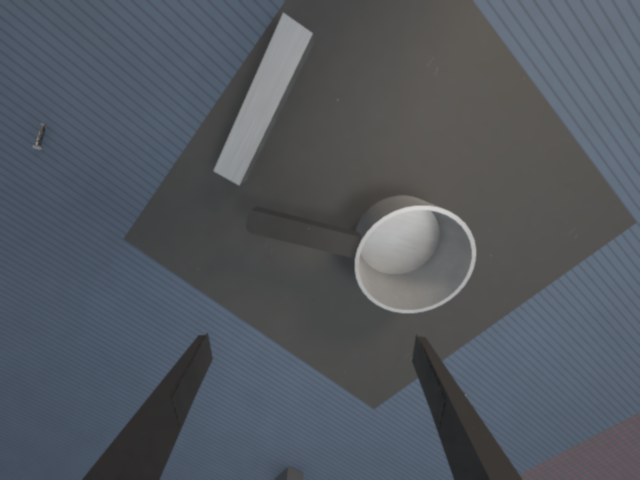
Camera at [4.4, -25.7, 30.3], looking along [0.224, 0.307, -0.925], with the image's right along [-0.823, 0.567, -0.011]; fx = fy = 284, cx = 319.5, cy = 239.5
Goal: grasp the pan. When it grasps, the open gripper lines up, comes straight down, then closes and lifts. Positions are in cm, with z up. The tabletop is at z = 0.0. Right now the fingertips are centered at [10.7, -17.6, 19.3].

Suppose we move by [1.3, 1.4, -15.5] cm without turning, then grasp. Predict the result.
It's held firmly, and lifts cleanly.
